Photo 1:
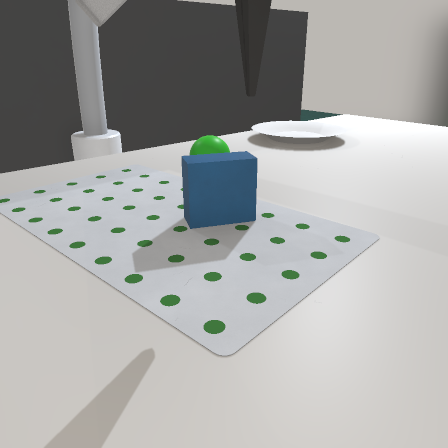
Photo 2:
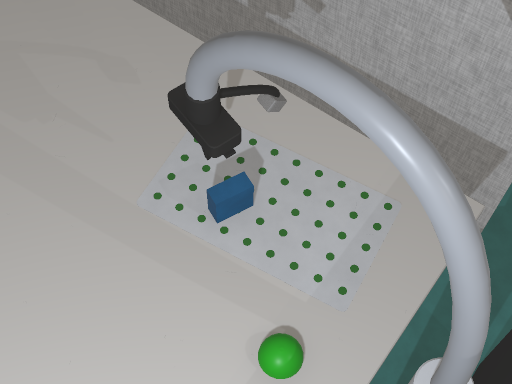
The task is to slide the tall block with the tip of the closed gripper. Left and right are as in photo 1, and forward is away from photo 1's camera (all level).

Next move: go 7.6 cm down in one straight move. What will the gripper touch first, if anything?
Nothing
